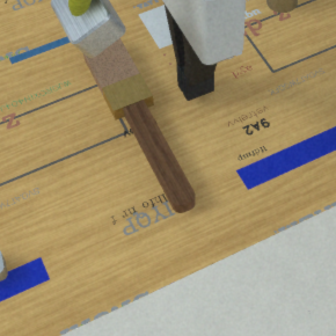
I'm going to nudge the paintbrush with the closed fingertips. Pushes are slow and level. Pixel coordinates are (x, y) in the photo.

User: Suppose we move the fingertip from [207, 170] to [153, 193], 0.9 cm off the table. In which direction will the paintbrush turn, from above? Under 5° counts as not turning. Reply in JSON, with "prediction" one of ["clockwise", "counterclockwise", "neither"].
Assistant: {"prediction": "clockwise"}
